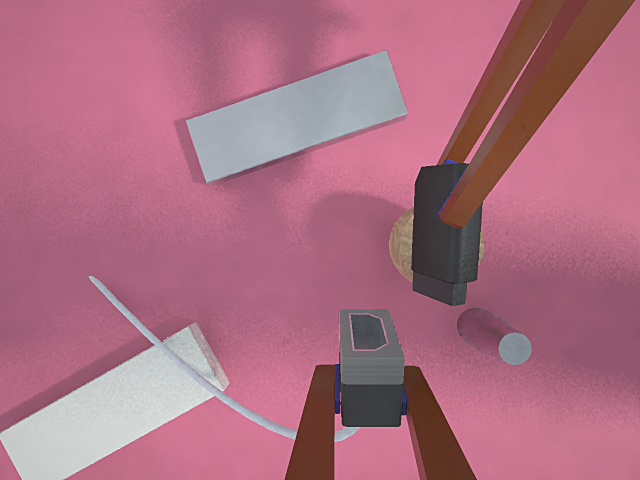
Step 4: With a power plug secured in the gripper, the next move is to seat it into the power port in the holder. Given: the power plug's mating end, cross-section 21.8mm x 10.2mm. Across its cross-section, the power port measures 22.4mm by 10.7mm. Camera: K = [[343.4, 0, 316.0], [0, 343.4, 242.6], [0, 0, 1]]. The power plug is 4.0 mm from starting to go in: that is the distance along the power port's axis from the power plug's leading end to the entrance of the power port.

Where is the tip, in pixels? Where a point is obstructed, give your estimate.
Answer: (440, 296)
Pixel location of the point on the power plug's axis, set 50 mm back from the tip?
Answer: (448, 165)
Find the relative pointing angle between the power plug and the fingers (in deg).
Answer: 28 degrees
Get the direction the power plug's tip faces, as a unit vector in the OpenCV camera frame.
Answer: [0.00, 0.99, 0.15]
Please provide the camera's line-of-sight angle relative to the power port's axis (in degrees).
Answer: 58 degrees
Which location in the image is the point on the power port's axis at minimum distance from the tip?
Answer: (368, 320)
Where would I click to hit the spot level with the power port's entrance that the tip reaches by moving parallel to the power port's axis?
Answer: (440, 305)
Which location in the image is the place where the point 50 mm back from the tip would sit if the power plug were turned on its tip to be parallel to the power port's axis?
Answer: (452, 166)
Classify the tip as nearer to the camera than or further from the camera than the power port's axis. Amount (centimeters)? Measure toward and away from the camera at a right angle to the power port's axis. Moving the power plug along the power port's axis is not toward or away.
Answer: Further, 2.41 cm
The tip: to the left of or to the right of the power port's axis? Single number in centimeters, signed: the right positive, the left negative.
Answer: 2.53
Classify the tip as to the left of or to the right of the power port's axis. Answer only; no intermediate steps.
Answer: Right
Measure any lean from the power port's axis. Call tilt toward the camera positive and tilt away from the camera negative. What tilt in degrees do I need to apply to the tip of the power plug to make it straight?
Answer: -9°
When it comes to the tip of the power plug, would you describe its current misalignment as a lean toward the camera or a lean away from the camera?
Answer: Toward
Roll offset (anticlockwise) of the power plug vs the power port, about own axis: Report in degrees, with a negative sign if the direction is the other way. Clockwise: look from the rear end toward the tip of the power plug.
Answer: 26
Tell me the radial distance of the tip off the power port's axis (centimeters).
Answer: 3.50 cm
